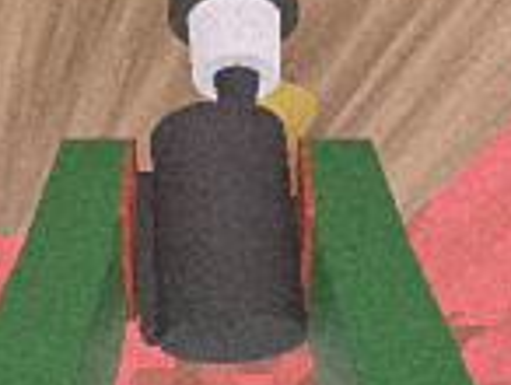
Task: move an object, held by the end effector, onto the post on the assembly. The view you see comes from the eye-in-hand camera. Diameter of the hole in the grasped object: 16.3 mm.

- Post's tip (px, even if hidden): (238, 120)
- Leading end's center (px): (218, 134)
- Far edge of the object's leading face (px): (219, 167)
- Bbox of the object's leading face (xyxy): [150, 97, 285, 167]
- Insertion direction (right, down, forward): [-0.02, -0.85, 0.53]
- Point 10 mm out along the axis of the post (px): (240, 178)
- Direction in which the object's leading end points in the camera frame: [-0.06, -0.85, 0.53]
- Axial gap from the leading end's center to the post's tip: 5.4 mm
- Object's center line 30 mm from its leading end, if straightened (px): (223, 331)
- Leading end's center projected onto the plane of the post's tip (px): (217, 103)
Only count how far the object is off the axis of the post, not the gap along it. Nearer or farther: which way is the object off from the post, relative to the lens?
Nearer
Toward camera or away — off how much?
5.0 mm toward the camera.
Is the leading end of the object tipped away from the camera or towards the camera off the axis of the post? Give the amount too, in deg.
Away, 0.1°
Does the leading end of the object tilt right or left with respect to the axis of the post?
Left
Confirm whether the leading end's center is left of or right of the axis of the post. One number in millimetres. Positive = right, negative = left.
-3.0
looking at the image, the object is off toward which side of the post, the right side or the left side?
the left side
